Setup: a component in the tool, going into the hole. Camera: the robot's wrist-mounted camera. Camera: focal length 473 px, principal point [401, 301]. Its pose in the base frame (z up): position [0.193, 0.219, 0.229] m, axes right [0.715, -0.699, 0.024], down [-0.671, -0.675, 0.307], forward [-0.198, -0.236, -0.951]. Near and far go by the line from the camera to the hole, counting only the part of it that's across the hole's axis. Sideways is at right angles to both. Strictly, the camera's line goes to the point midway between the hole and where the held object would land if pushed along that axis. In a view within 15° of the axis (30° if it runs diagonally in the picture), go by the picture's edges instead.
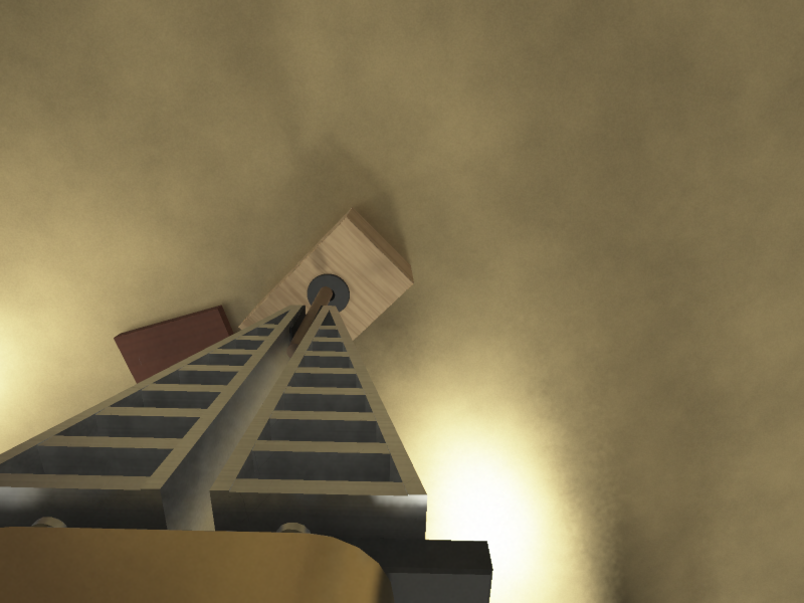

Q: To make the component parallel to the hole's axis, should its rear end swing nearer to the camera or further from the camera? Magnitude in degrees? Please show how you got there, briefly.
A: If it were straight, the component would be seen about 18° from end-on
It's seen about 21° from end-on
Its rear end leans 21 - 18 = 3° further from the camera, so its tip points nearer to the camera
Answer: nearer, 3°
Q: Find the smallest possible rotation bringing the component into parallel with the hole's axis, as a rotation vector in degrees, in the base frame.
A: [0, 2, 0]
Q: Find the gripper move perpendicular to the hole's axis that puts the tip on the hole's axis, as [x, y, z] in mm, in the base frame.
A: [-2.4, -2.3, 0.0]
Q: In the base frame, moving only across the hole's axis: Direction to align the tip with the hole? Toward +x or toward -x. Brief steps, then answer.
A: Move to the right ≈ 1.3 mm, along [0.36, -0.93, 0.00]
Move further from the camera ≈ 3.1 mm, along [-0.93, -0.36, 0.00]
x: 1.3 × 0.36 + 3.1 × -0.93 = -2.4 mm
Answer: -x
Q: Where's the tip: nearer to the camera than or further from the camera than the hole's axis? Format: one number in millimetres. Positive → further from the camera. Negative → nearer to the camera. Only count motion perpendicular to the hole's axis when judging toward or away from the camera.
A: -3.1
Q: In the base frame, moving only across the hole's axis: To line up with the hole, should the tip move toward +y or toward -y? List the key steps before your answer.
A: Move to the right ≈ 1.3 mm, along [0.36, -0.93, 0.00]
Move further from the camera ≈ 3.1 mm, along [-0.93, -0.36, 0.00]
y: 1.3 × -0.93 + 3.1 × -0.36 = -2.3 mm
Answer: -y
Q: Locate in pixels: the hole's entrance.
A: [328, 295]
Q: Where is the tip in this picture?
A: [325, 292]
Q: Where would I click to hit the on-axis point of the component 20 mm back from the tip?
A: [317, 309]
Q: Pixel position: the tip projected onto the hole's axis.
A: [325, 300]
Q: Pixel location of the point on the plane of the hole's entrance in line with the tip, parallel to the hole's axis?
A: [328, 287]
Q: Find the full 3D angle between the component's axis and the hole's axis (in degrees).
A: 2°
